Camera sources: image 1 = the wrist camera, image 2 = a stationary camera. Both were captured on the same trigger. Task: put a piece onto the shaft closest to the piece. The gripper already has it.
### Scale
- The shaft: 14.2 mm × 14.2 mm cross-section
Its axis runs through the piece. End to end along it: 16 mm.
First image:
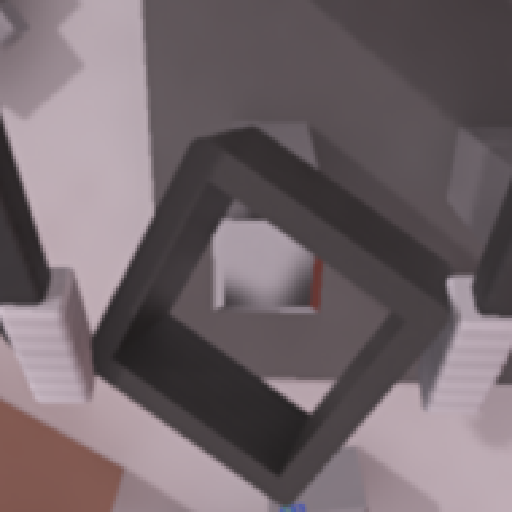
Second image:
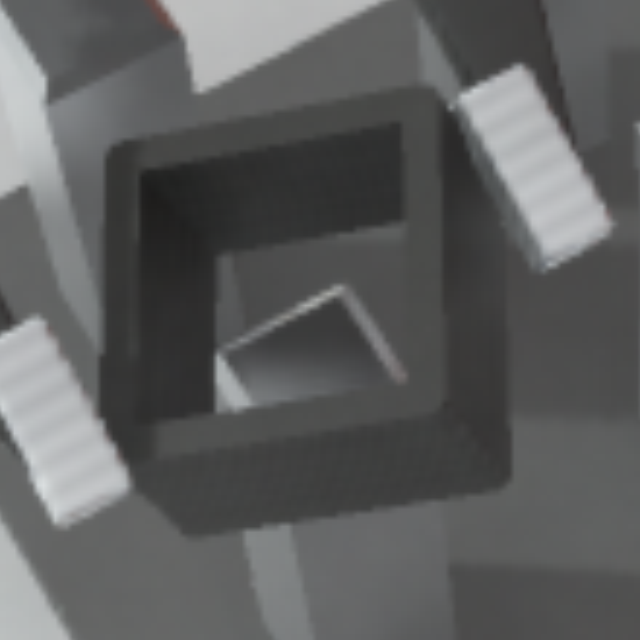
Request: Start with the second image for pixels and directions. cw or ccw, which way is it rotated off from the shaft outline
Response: cw
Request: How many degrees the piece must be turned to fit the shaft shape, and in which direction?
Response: 30° counterclockwise
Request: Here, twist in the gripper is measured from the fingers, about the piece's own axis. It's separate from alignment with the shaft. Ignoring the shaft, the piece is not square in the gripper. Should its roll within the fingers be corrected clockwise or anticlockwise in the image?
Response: Anticlockwise
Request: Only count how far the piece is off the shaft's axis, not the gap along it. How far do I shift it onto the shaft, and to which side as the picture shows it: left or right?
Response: 2.8 mm to the left
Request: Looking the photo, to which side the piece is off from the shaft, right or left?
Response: Right
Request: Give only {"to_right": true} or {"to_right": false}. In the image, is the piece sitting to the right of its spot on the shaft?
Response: {"to_right": true}
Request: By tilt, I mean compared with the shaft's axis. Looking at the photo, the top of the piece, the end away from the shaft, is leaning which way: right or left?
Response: left
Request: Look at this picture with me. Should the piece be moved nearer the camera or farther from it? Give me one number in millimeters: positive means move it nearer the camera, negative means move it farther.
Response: -1.2 mm
